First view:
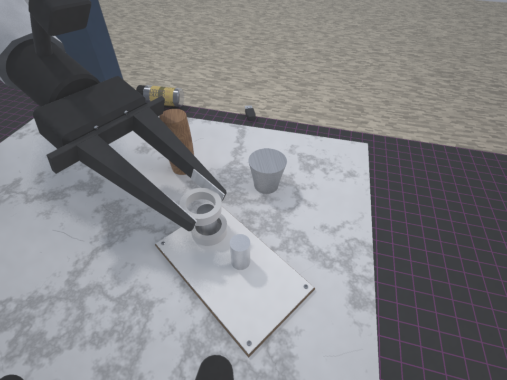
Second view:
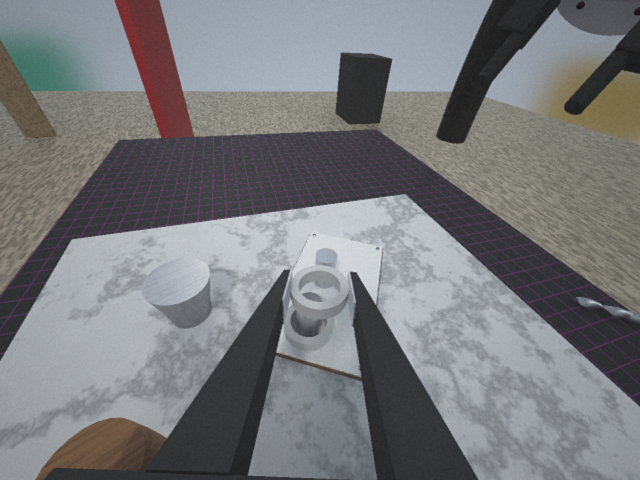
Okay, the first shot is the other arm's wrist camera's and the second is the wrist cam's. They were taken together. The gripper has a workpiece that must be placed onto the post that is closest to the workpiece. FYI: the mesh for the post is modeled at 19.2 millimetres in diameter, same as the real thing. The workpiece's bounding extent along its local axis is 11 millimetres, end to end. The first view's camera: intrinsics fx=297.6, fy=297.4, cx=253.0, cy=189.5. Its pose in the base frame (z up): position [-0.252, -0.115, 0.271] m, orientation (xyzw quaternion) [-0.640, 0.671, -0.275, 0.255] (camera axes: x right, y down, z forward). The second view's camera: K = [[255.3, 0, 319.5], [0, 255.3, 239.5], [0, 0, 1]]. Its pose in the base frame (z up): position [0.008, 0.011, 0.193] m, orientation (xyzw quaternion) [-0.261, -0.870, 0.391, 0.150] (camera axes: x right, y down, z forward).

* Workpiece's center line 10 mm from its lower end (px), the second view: (319, 286)
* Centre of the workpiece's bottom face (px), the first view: (201, 209)
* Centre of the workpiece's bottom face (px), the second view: (319, 295)
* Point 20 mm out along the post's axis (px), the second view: (310, 284)
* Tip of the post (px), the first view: (206, 211)
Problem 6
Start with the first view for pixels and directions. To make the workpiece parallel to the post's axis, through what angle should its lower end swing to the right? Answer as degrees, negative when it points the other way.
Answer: 3
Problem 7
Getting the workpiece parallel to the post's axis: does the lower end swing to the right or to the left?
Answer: Right
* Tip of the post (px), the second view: (309, 302)
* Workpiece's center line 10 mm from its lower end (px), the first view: (200, 203)
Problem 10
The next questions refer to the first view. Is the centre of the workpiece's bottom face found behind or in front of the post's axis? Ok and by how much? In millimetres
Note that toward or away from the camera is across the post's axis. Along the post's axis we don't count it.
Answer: In front, 4.6 mm
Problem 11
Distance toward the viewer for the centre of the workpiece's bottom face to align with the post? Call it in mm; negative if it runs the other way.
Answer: -4.6
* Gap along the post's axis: 8.4 mm
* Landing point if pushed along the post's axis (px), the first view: (202, 215)
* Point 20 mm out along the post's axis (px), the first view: (204, 197)
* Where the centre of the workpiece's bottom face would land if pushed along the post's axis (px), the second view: (318, 302)
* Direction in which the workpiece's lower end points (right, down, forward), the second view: [-0.02, 0.79, 0.61]
